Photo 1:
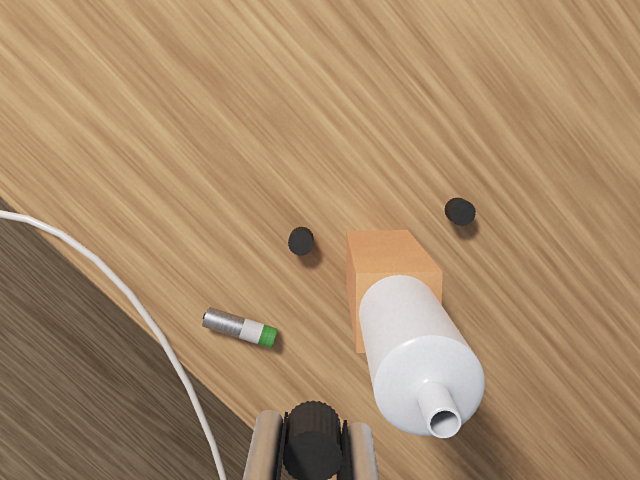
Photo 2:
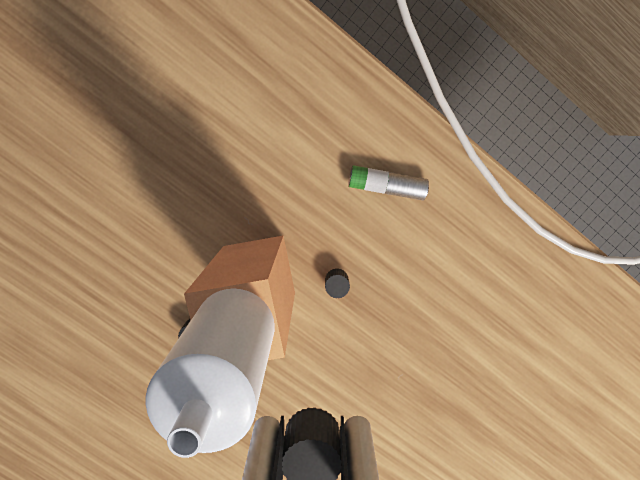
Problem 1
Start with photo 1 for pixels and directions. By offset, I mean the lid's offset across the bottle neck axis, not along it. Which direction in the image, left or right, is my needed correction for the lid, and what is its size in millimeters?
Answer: Right, 39.3 mm
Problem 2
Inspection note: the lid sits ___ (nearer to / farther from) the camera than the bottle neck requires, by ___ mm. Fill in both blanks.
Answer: Nearer to, 8.8 mm
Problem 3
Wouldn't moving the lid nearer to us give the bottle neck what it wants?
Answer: No
